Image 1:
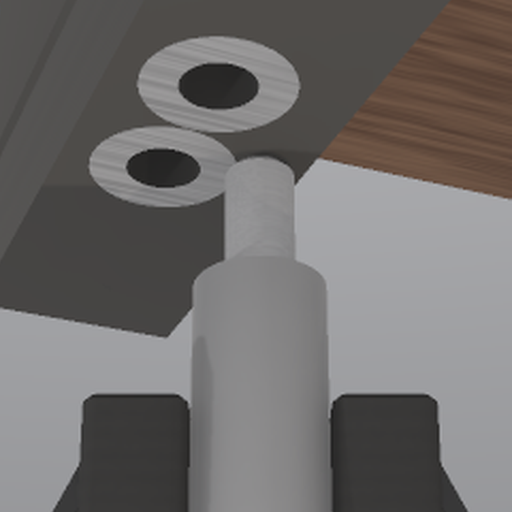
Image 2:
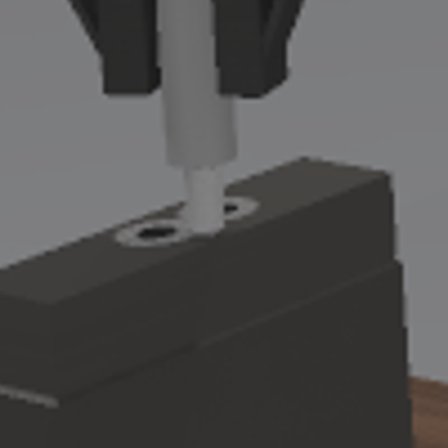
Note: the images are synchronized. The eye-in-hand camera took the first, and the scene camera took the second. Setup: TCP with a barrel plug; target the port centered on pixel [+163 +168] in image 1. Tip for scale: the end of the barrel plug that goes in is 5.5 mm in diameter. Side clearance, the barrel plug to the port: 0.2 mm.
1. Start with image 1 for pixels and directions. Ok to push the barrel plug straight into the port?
No. Move the barrel plug 7.7 mm left and 0.5 mm farther from the camera. Then guide it straight in.
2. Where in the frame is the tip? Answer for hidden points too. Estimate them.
(259,168)
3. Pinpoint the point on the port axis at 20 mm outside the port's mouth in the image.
(155,396)
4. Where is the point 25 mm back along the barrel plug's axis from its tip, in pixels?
(260,458)
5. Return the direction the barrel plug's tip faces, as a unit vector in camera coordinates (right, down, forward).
[0.00, -0.90, 0.45]
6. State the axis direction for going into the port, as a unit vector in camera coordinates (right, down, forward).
[0.00, -0.90, 0.43]
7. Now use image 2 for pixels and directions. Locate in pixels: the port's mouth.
(156,233)
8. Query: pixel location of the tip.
(206,232)
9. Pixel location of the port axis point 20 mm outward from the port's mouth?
(147,99)
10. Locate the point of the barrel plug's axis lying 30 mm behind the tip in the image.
(194,30)
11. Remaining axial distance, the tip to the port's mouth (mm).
0.2 mm
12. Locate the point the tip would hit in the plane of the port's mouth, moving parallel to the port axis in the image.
(206,233)
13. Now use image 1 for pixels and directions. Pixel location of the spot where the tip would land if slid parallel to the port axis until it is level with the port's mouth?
(259,166)
